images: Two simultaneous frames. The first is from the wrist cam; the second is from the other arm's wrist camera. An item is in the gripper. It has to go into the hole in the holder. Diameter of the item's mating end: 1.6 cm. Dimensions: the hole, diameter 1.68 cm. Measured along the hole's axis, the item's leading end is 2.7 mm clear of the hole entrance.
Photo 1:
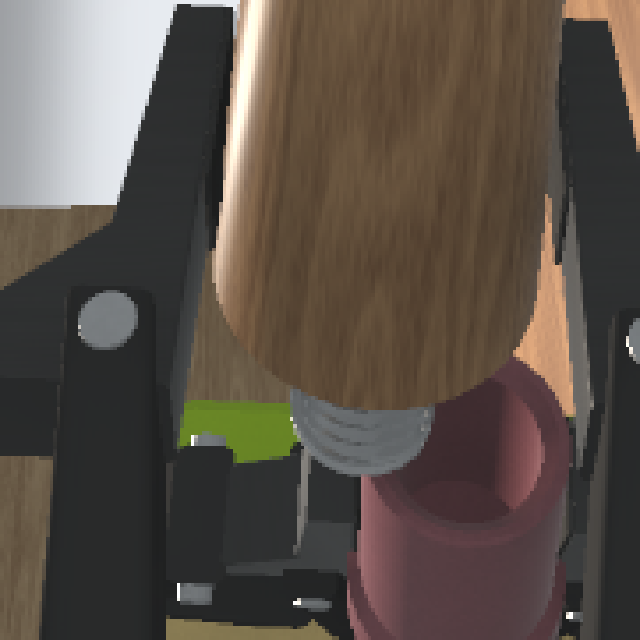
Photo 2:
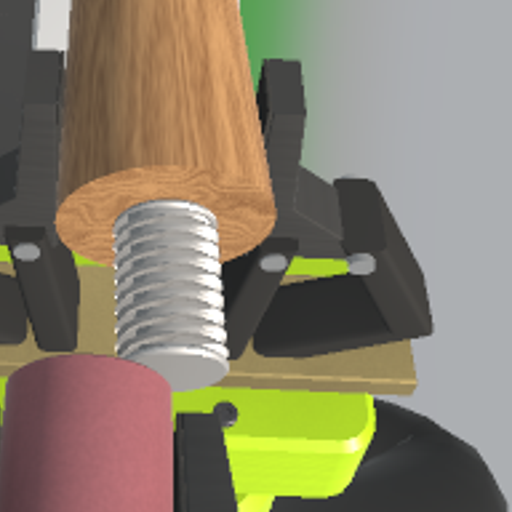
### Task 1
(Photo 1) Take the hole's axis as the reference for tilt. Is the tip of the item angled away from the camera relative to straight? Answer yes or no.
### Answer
no
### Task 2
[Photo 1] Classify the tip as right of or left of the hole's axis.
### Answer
Left
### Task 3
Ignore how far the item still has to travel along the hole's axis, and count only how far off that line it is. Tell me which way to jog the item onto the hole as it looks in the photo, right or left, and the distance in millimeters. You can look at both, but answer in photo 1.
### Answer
Right, 11.5 millimeters
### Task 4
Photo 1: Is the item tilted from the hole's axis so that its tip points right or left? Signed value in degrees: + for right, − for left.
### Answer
-3
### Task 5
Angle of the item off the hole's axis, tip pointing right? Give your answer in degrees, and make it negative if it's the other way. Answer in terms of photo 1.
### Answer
-3
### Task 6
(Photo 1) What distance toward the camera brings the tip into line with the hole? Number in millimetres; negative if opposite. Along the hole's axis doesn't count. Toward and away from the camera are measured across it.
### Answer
0.2
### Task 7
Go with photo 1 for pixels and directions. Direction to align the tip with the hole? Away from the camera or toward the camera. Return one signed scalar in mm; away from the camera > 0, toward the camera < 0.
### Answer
-0.2
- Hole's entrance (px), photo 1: [466, 435]
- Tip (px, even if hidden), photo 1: [361, 410]
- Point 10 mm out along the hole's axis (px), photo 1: [471, 380]
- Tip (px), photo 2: [173, 373]
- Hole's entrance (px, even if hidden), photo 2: [88, 389]
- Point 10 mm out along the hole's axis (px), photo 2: [91, 323]
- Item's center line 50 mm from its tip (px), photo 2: [157, 78]
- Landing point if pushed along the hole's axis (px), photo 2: [173, 391]
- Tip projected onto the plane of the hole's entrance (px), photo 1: [361, 424]
